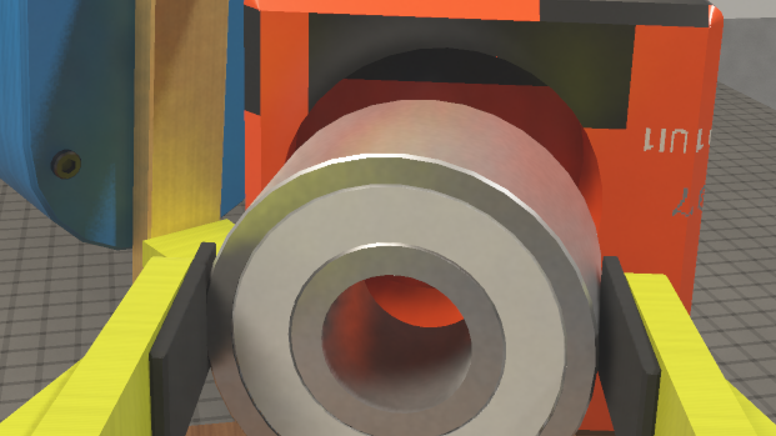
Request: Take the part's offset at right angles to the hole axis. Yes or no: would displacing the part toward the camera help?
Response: Yes
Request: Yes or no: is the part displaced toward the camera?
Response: No
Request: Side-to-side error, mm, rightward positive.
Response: -1.8 mm
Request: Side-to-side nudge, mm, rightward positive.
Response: 1.8 mm
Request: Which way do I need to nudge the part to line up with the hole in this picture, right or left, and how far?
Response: Right, 1.8 mm
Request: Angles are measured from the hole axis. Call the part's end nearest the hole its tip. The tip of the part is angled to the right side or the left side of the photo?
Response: It is angled to the right side.
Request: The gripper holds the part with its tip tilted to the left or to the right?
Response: The tip is tilted to the right.
